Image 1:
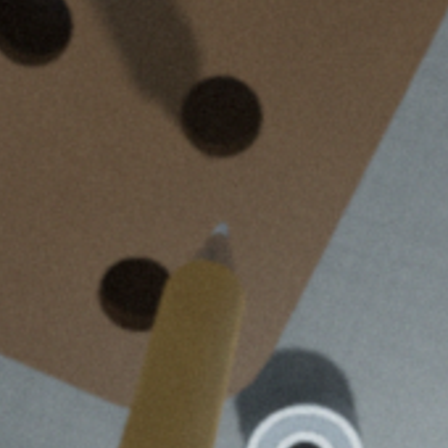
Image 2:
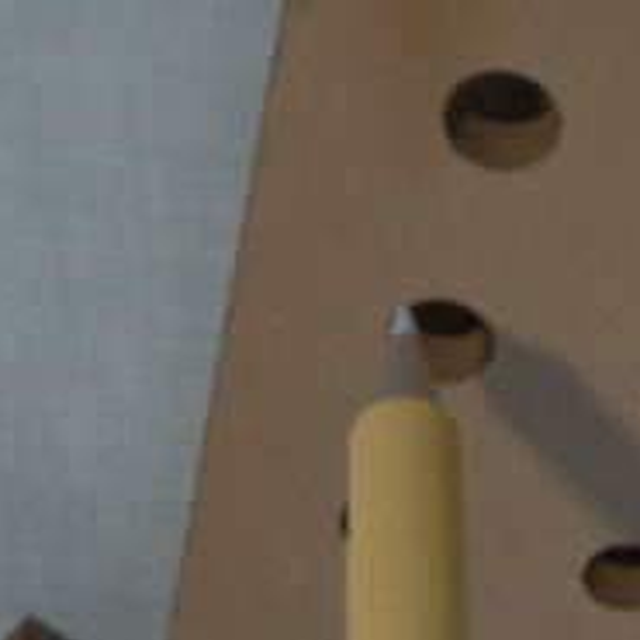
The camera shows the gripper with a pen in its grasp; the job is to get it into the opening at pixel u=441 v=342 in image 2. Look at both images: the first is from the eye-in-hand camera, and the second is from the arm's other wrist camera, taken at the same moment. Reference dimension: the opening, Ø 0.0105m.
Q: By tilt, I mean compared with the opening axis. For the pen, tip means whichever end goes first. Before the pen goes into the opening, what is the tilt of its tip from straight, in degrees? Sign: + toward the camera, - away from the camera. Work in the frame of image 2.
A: -9°
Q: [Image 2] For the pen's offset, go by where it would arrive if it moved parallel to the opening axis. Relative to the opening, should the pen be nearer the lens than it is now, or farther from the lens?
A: Farther
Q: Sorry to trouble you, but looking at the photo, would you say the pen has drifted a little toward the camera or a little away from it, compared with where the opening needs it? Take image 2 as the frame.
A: toward
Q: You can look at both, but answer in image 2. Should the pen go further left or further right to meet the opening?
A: right
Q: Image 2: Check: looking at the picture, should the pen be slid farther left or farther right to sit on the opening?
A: Farther right
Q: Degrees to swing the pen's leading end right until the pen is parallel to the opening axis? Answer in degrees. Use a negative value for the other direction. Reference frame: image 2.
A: 4
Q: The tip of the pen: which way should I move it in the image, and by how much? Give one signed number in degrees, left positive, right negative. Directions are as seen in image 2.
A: -4°
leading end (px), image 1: [223, 226]
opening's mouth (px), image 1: [221, 116]
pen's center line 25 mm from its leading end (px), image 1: [200, 316]
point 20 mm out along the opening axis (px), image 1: [222, 158]
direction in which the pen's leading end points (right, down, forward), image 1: [0.07, -0.59, 0.81]
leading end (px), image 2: [404, 311]
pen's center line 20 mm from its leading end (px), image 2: [406, 444]
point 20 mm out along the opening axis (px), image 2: [428, 494]
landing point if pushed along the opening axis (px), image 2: [410, 246]
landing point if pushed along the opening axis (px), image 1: [222, 206]
